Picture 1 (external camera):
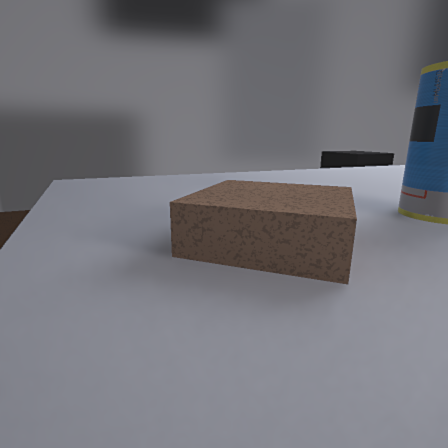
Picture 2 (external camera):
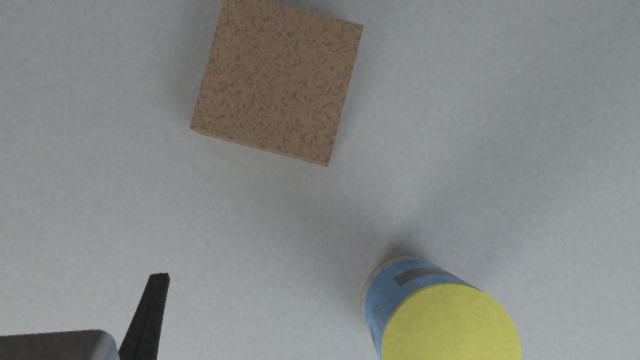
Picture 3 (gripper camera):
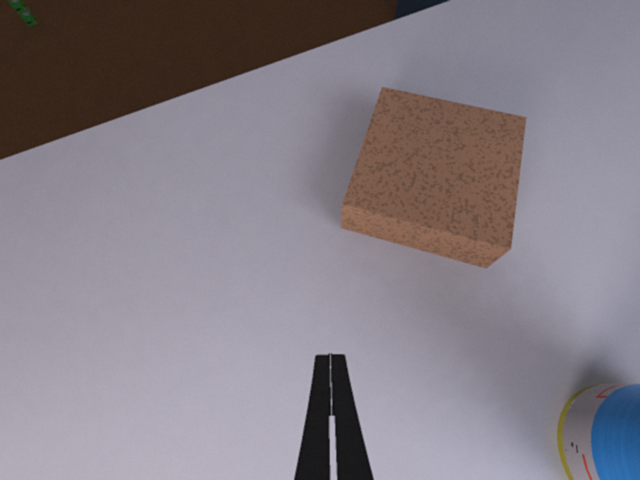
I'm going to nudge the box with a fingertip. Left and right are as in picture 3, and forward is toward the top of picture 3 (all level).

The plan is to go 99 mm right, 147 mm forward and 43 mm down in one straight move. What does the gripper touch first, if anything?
Nothing
